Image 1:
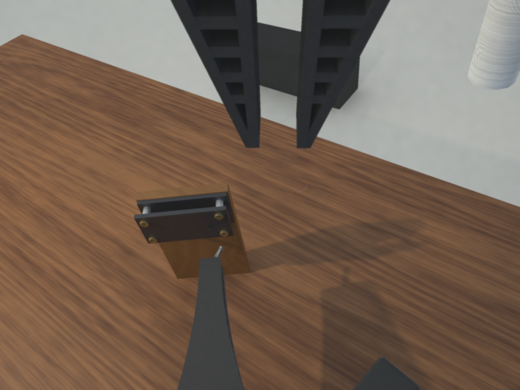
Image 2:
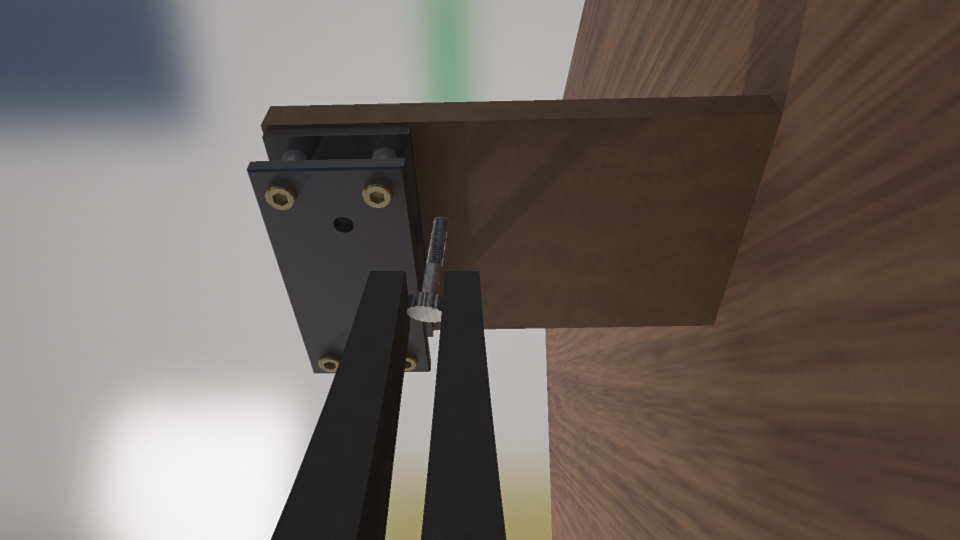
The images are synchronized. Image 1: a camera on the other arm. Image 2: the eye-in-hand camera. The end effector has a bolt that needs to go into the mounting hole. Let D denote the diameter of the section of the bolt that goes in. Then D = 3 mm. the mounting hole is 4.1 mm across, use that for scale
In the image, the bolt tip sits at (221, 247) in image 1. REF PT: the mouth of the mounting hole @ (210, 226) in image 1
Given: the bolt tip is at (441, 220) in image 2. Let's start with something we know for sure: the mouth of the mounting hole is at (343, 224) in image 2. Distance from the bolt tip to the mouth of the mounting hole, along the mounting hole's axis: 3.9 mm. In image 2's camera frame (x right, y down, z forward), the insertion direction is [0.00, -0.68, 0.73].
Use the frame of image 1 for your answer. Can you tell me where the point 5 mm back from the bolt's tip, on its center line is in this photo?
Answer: (218, 252)
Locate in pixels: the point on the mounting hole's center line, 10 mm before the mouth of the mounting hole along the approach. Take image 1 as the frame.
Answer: (209, 238)
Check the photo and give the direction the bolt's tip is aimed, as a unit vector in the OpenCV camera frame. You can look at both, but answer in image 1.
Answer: [0.33, -0.65, 0.68]
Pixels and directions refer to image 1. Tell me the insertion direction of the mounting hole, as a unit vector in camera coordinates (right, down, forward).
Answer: [-0.02, -0.75, 0.66]
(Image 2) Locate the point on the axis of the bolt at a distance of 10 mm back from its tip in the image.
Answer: (433, 266)
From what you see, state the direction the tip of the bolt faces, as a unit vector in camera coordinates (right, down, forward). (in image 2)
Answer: [0.11, -0.88, 0.46]
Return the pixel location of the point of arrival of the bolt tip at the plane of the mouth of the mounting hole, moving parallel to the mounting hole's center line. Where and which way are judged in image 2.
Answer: (442, 207)
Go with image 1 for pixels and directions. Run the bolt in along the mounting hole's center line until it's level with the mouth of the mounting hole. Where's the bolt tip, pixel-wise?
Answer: (221, 242)
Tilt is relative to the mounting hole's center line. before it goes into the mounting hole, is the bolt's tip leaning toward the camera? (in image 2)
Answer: yes
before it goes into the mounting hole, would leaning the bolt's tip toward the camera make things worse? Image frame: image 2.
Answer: yes
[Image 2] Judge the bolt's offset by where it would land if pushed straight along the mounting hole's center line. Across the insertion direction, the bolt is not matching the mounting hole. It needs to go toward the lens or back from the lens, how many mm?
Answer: Back from the lens, 8.6 mm.
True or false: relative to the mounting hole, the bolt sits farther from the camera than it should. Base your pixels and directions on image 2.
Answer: False
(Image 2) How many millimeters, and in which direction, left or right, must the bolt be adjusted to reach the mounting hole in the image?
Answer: 18.5 mm, left
